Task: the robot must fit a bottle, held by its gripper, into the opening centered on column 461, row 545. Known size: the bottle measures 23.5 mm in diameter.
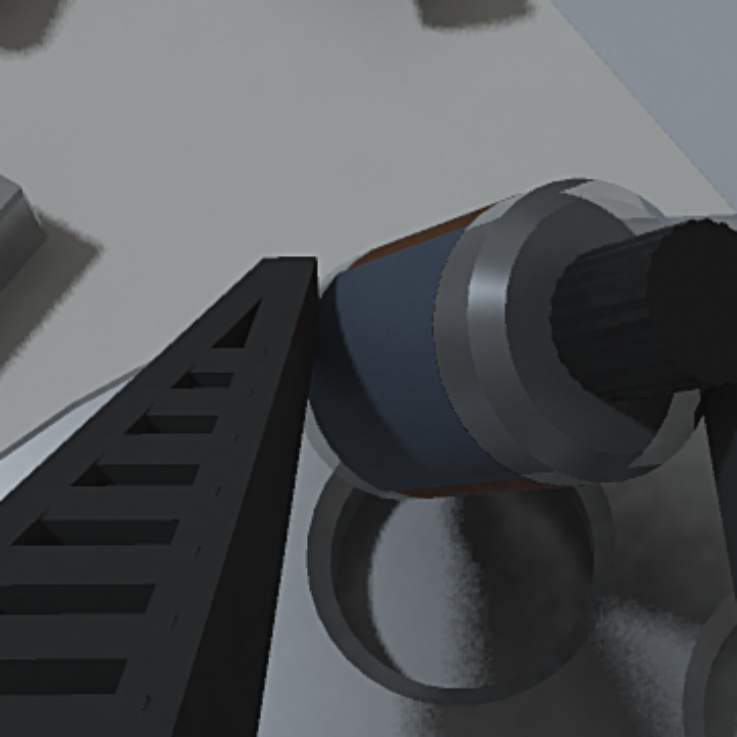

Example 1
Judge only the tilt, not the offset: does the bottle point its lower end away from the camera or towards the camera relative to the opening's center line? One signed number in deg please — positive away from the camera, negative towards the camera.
24

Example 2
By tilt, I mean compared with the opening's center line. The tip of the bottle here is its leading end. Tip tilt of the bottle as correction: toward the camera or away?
As correction, the tip should be tilted 24° toward the camera.

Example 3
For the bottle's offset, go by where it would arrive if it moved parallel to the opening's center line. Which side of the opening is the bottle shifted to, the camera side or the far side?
The far side, 15.1 mm.

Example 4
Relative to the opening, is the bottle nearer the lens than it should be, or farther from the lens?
Farther
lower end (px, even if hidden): [394, 373]
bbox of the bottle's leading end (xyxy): [300, 272, 481, 478]
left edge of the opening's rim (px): [329, 573]
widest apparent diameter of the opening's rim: 268 px
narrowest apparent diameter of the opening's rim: 259 px
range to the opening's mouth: 15.4 cm
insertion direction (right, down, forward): [0.03, 0.55, 0.84]
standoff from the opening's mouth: 7.7 mm
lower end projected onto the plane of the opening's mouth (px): [401, 406]
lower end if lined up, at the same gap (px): [456, 517]
